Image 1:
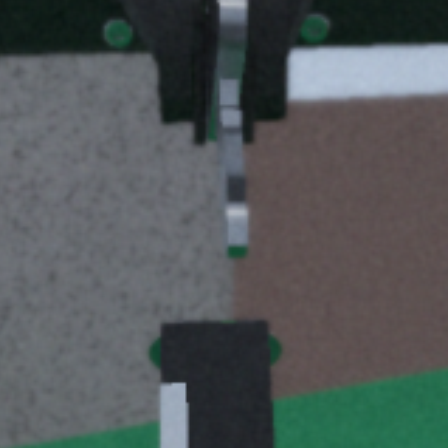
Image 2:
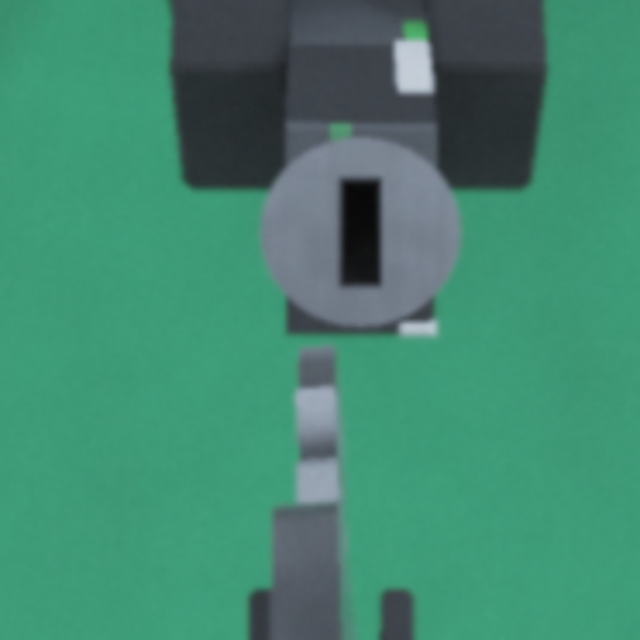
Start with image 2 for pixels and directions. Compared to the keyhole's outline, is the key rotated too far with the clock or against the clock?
against
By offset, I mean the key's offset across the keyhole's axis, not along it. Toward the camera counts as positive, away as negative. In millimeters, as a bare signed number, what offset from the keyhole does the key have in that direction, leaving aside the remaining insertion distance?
-3
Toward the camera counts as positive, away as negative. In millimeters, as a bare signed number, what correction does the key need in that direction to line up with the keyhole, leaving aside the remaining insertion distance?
3
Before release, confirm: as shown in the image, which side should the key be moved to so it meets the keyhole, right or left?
Right
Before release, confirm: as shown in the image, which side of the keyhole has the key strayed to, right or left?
Left
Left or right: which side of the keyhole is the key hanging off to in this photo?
left
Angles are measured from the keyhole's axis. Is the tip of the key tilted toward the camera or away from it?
toward
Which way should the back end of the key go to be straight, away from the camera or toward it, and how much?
Toward the camera, 8.3 degrees.
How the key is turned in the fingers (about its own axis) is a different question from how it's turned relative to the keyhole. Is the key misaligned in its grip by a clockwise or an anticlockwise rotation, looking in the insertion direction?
Anticlockwise
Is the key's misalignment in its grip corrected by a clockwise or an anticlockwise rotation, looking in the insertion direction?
Clockwise
